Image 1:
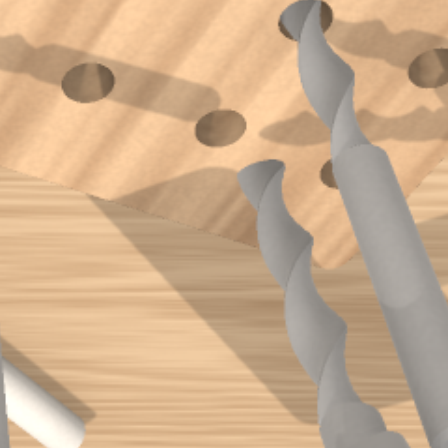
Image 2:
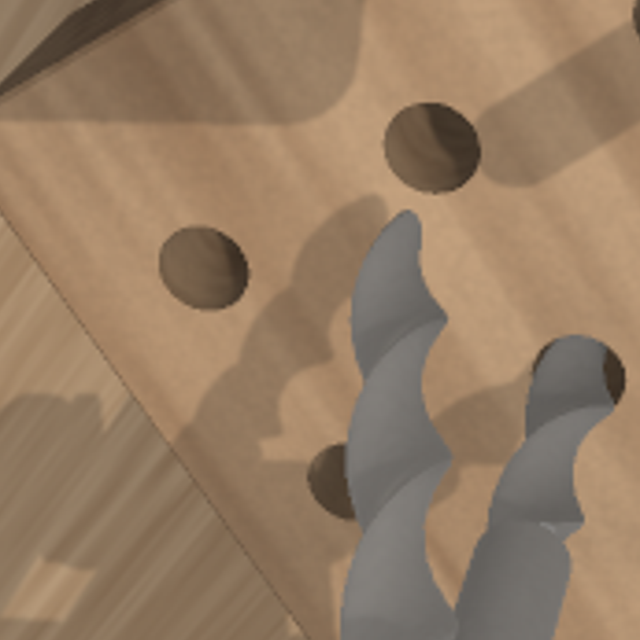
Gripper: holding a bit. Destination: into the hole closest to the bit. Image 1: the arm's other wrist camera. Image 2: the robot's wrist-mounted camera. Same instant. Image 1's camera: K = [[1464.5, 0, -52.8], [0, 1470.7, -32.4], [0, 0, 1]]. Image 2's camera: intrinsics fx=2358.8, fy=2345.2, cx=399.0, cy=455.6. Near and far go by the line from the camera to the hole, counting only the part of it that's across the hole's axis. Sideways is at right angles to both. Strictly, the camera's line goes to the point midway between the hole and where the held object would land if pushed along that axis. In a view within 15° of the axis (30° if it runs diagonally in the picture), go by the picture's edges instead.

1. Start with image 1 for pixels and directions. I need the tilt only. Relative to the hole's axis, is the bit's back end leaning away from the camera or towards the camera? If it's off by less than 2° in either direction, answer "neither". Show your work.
If it were straight, the bit would be seen about 47° from end-on
It's seen about 35° from end-on
Its back end leans 47 - 35 = 12° towards the camera, so its leading end points away from the camera
Answer: Towards

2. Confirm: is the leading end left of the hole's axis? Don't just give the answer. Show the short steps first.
Leading end at (260, 170), hole at (220, 128)
Gap along the axis ≈ 9.3 mm
Pushed straight in, it lands at (245, 119)
Its miss has a component of 26.5 px right
Scale that way ≈ 7.85 px/mm
Offset = 26.5 / 7.85 = 3.4 mm
Answer: No
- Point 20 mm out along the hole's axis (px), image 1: (253, 245)
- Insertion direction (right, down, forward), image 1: [-0.04, -0.60, 0.80]
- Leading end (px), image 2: (399, 250)
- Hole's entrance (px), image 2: (431, 148)
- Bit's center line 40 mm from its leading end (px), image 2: (399, 631)
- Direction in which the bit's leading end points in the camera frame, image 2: [0.00, -0.56, 0.83]
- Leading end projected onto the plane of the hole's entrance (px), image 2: (427, 194)
